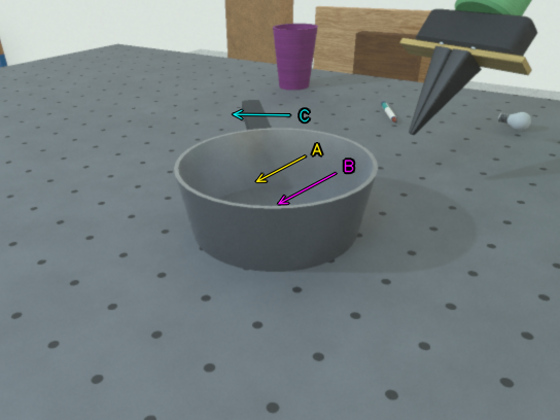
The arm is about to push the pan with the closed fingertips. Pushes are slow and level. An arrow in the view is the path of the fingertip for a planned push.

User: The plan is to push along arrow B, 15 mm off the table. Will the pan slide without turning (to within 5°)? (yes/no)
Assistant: yes
